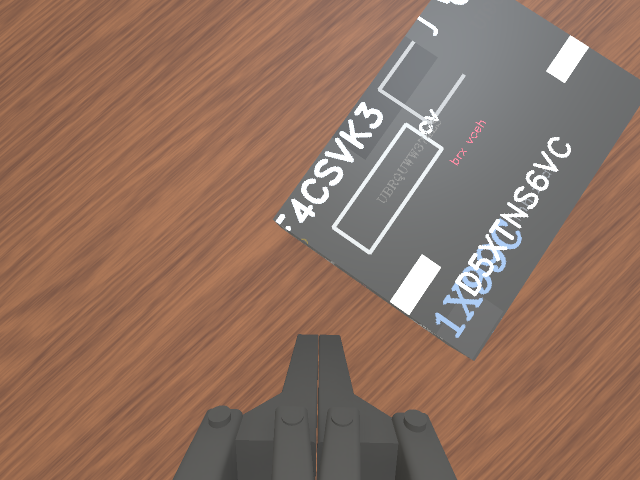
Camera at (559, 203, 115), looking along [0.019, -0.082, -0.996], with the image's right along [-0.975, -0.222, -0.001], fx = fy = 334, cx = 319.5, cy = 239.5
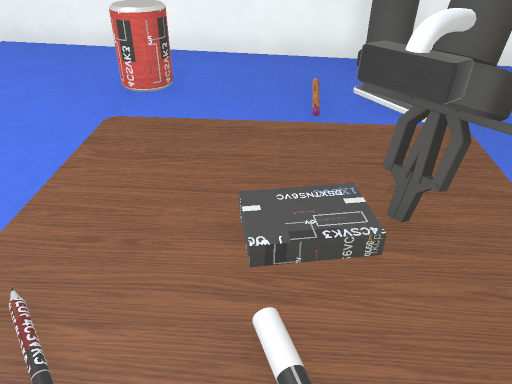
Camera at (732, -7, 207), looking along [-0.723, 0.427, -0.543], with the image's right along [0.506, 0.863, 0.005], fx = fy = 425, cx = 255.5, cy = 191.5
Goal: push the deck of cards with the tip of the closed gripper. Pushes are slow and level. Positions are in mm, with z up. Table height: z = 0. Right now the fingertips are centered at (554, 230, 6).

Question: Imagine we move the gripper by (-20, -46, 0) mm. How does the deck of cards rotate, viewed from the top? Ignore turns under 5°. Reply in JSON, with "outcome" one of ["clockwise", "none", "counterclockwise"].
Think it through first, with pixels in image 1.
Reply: The push goes from (318, 354) to (407, 228).
In image 1, it goes mostly up.
The center of mass is at (452, 162). Projected to the push's height, it's at (447, 166).
The push's line passes through the center of mass.
Pushing up, through the center of mass, slides it with almost no turn.
Answer: {"outcome": "none"}

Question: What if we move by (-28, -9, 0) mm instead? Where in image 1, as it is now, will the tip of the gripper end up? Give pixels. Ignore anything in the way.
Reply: (410, 347)

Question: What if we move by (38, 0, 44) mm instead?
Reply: (123, 368)

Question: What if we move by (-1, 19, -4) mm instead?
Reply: (307, 408)

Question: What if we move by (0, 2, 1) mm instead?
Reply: (318, 360)
